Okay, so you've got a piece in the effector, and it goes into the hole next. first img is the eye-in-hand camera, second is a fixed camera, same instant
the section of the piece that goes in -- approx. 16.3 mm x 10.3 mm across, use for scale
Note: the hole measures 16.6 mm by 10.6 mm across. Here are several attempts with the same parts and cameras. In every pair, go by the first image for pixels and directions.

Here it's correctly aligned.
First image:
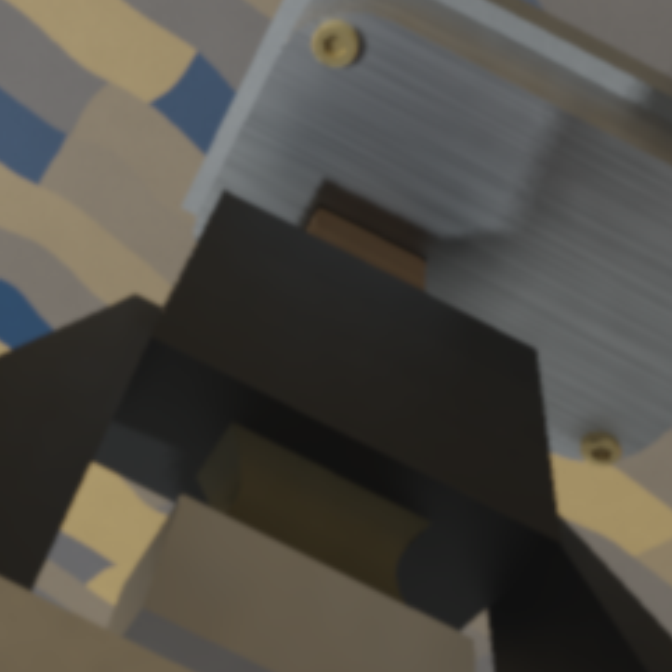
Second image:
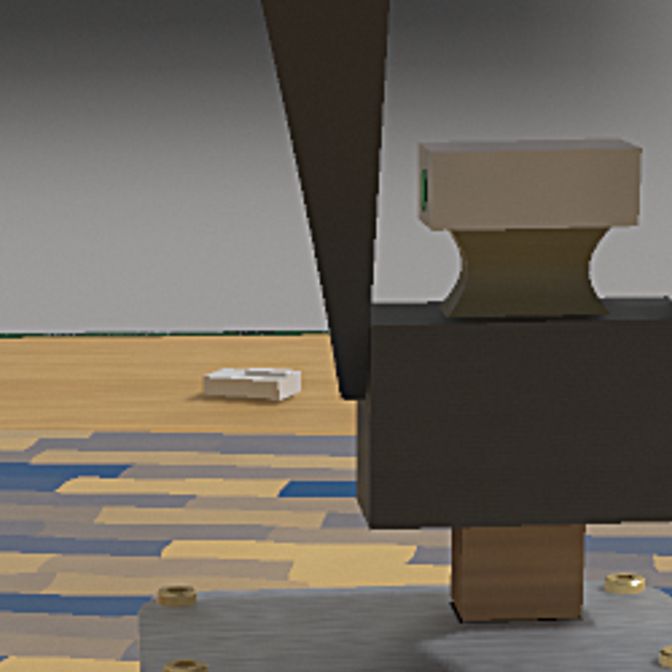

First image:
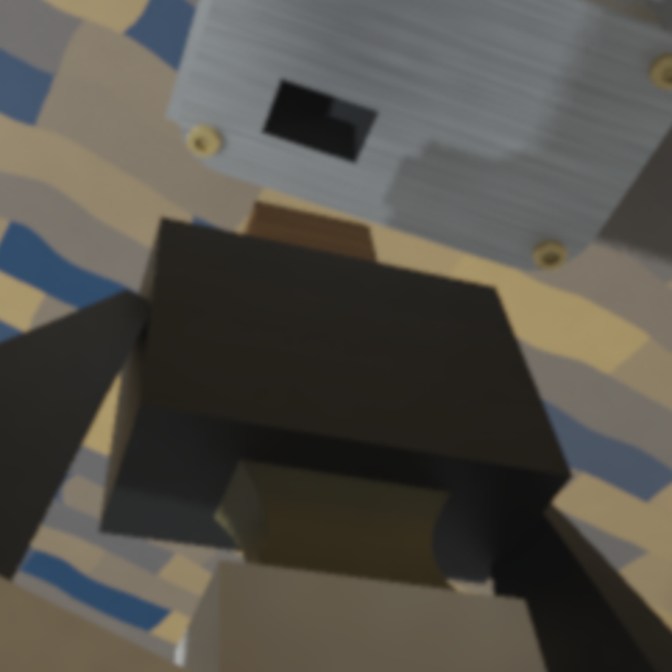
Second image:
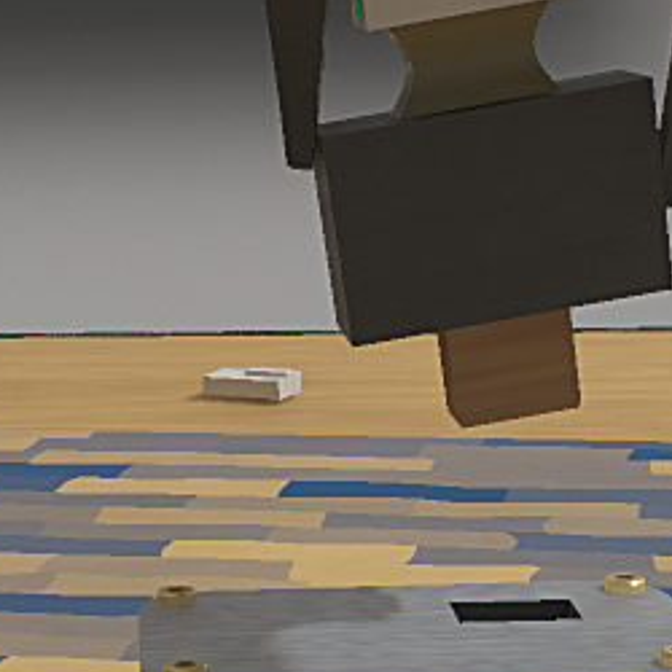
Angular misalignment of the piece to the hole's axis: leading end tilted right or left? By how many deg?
left, 8°
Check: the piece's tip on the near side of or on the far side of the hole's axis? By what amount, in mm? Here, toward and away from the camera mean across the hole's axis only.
far side, 4.5 mm
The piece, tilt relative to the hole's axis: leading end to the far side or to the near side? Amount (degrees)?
near side, 2°
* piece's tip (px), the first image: (300, 239)
